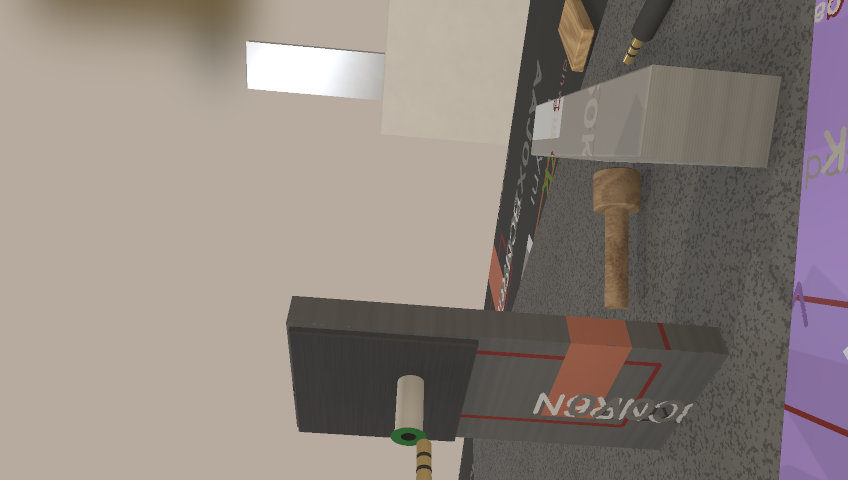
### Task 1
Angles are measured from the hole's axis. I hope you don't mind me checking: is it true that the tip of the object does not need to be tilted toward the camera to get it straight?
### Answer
No

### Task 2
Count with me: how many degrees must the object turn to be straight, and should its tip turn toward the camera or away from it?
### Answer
11 degrees, toward the camera.

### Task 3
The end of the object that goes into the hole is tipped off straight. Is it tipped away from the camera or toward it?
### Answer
away

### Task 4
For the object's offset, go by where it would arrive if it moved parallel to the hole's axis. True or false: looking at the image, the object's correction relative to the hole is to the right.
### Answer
False

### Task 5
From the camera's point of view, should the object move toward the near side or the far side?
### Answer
Toward the near side.

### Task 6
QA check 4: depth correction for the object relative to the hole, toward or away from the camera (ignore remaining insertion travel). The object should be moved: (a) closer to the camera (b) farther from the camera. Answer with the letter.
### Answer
a
